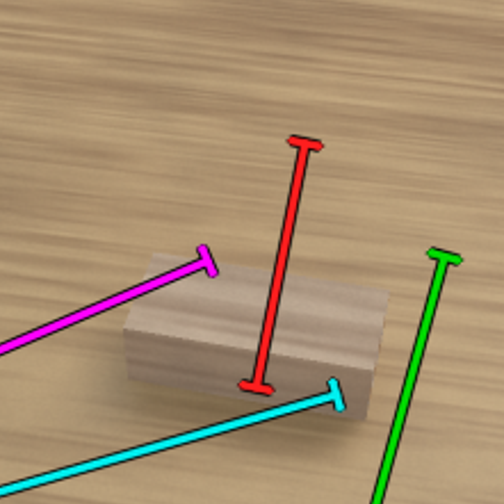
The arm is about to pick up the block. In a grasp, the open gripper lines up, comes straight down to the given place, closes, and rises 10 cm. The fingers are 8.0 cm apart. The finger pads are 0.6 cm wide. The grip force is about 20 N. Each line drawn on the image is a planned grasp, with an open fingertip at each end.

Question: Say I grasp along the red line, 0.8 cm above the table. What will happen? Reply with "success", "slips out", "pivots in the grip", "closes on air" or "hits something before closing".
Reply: success
